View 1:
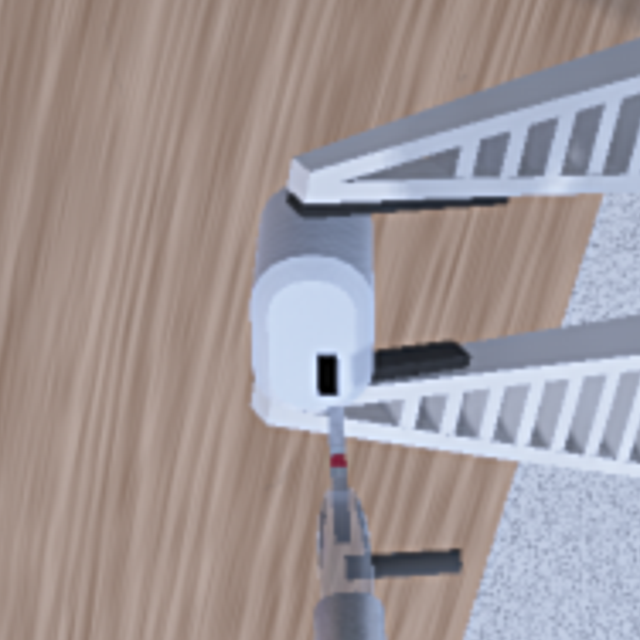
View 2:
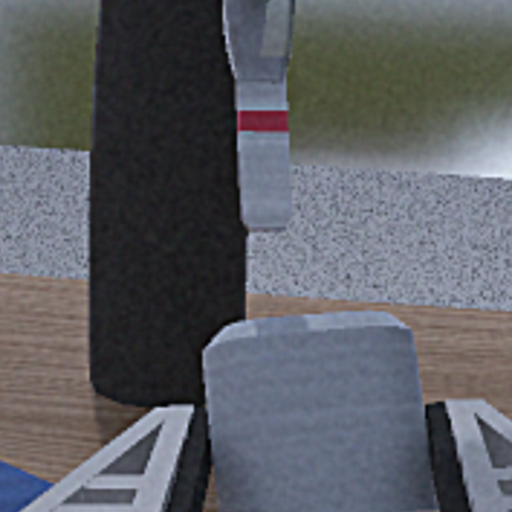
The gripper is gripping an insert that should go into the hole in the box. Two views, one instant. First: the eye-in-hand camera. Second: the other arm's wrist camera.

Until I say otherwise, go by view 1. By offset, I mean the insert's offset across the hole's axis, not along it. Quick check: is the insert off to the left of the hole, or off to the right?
It's off to the right.
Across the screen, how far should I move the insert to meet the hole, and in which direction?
1.0 mm to the left
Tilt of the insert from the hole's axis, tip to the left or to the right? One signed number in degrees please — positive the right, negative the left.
-2
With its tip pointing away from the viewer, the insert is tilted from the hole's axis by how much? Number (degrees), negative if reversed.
+2
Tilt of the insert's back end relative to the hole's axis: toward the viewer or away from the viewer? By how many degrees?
2° toward
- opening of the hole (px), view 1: [327, 375]
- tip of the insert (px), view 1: [335, 420]
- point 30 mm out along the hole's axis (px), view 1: [325, 539]
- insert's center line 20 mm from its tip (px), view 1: [342, 528]
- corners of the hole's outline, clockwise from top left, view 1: [317, 354], [337, 354], [337, 395], [317, 395]
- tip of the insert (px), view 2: [267, 229]
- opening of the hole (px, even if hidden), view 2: [269, 324]
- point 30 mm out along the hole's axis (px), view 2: [245, 58]
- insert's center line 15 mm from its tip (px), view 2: [261, 95]
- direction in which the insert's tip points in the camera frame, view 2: [0.10, 0.96, -0.27]
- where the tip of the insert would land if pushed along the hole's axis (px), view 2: [276, 321]
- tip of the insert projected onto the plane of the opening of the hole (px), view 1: [336, 370]
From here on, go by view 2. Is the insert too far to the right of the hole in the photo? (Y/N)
Y
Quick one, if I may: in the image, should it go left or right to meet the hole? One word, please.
left
